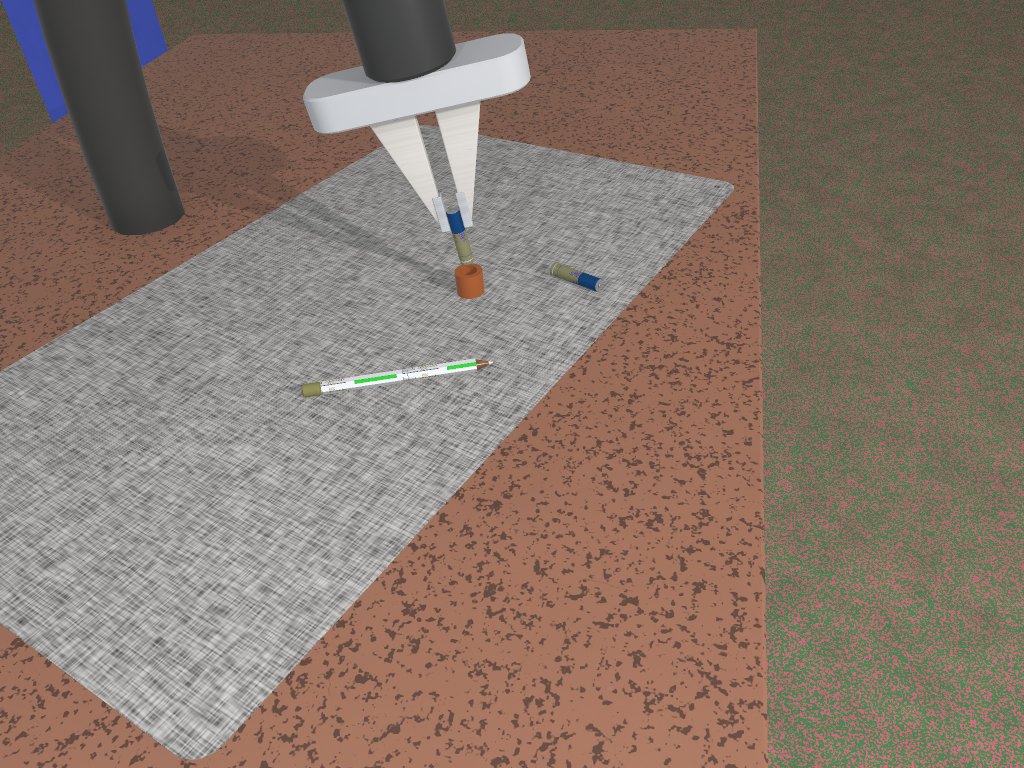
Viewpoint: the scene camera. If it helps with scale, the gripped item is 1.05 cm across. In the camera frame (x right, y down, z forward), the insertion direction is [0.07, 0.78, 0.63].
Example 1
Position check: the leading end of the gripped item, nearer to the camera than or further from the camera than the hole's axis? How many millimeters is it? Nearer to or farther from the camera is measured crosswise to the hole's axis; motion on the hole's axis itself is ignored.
1.1 mm further

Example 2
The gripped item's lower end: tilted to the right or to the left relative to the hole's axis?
right

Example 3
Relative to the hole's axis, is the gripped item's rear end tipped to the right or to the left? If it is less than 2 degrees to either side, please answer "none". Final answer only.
left
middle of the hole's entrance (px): [468, 270]
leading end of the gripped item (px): [467, 261]
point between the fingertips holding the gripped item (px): [457, 227]
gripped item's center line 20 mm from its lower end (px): [460, 239]
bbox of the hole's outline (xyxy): [459, 266, 477, 275]
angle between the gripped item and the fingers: 0.0 degrees
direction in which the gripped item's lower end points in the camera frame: [0.21, 0.76, 0.62]
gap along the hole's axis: 7.1 mm
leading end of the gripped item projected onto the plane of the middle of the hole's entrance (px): [468, 269]
